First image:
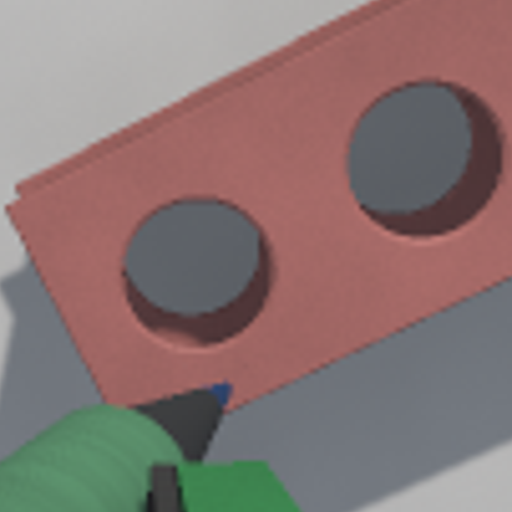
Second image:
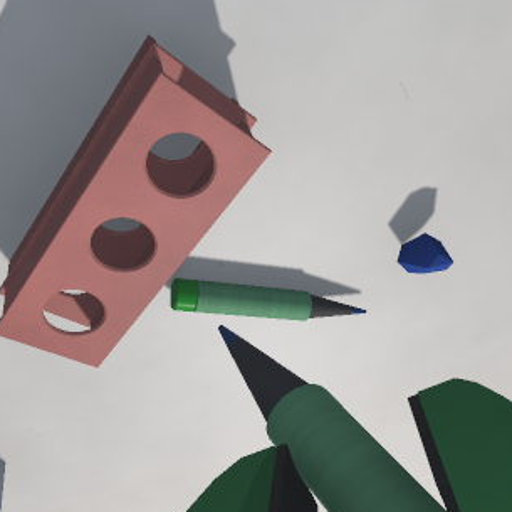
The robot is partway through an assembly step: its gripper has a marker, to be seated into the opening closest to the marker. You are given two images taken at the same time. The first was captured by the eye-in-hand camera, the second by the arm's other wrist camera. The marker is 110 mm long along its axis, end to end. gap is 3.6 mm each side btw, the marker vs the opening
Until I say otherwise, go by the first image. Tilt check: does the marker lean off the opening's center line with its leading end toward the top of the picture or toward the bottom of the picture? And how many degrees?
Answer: up, 1°

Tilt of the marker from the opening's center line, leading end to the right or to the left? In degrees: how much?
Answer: right, 19°

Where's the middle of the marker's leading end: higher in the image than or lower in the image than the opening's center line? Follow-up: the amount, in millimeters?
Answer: higher, 2.1 mm
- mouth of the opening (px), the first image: (197, 276)
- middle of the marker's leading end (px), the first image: (225, 389)
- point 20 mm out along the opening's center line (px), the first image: (202, 301)
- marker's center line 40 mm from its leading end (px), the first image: (102, 495)
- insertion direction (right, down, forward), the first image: [0.10, -0.25, 0.96]
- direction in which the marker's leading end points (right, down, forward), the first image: [0.42, -0.24, 0.87]
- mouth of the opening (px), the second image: (180, 166)
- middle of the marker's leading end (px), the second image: (220, 327)
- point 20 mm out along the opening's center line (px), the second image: (188, 197)
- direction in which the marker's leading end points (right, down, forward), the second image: [-0.53, -0.53, 0.66]
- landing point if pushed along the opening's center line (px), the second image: (183, 171)
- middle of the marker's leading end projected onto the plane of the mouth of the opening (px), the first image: (198, 262)
